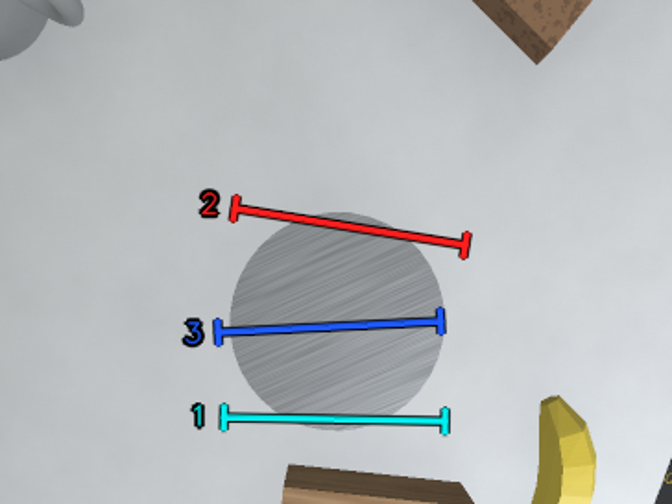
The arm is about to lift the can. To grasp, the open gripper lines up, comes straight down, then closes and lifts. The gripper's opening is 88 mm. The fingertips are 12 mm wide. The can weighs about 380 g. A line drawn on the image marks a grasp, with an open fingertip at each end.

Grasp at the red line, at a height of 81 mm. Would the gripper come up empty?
Yes.
